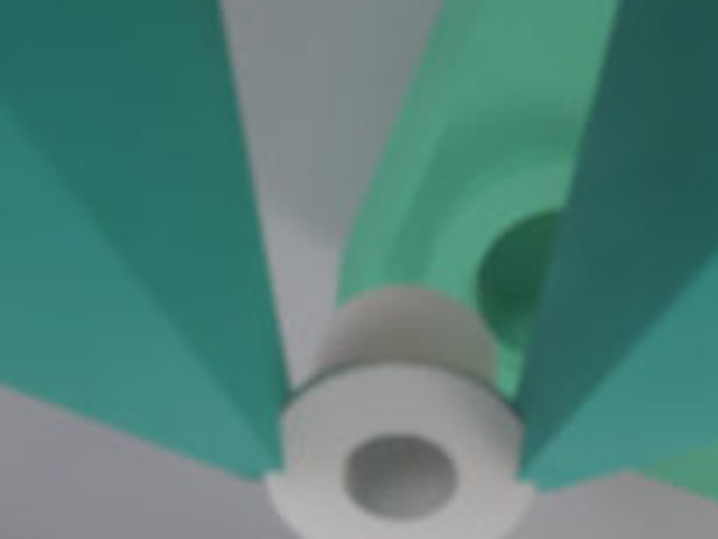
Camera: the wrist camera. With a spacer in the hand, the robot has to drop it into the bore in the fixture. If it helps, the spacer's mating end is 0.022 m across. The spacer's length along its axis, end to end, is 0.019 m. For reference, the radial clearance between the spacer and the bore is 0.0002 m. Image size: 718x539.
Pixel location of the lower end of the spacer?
[405, 368]
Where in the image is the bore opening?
[556, 296]
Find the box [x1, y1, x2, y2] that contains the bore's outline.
[474, 216, 640, 366]
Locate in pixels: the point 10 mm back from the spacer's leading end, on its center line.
[402, 424]
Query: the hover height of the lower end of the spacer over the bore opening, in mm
23.7
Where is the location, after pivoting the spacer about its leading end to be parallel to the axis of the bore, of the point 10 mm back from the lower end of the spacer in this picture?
[403, 423]
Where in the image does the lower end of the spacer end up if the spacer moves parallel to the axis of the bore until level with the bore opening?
[409, 255]
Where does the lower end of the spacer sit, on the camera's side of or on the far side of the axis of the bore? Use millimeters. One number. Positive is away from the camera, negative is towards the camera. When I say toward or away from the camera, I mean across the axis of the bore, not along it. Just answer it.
-7.6
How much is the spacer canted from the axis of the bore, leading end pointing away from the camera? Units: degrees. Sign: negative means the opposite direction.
-1
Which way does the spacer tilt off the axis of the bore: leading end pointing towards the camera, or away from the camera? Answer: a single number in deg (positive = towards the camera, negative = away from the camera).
1
